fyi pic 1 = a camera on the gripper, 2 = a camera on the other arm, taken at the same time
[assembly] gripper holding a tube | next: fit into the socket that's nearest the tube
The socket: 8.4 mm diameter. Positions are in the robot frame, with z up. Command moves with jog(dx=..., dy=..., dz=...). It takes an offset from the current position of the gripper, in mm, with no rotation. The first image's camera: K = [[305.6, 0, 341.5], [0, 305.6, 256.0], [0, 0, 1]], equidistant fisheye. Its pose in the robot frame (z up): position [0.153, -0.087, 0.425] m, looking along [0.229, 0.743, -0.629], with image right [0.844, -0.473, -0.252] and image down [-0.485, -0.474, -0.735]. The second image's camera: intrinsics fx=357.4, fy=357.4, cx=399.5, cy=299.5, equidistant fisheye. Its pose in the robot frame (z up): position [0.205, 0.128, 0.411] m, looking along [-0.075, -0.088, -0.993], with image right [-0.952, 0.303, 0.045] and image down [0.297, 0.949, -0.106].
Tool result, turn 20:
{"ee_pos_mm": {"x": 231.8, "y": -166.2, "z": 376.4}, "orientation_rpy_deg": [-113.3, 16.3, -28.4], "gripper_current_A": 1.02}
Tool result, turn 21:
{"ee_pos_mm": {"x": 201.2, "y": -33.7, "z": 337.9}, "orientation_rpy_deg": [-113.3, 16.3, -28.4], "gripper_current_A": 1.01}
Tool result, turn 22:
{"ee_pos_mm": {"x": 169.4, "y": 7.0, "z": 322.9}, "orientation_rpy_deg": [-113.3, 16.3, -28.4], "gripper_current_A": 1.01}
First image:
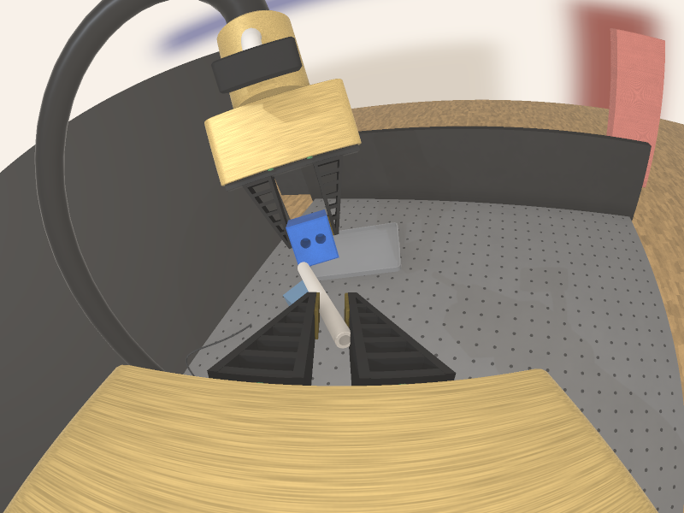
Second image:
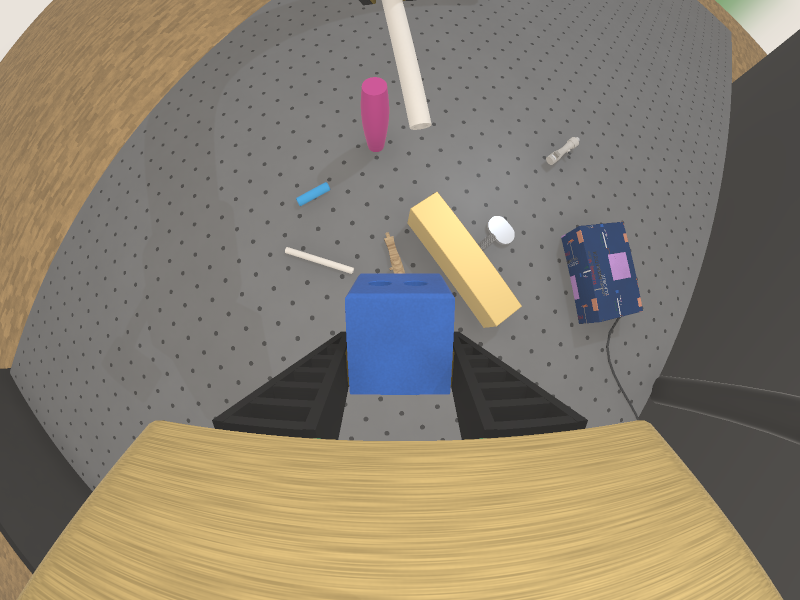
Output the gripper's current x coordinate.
169.4

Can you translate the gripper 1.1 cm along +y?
jog(dx=0.0, dy=11.0, dz=0.0)

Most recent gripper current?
1.01 A
